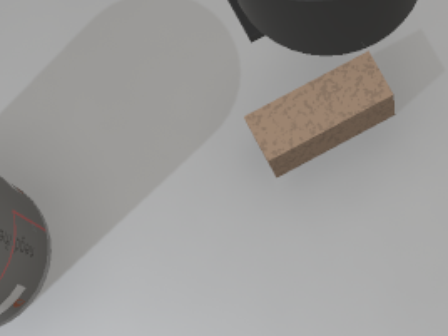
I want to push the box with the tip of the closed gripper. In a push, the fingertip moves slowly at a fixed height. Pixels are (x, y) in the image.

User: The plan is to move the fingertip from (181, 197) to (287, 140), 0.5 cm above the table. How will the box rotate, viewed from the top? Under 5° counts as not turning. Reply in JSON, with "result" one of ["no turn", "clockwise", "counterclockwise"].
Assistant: {"result": "no turn"}
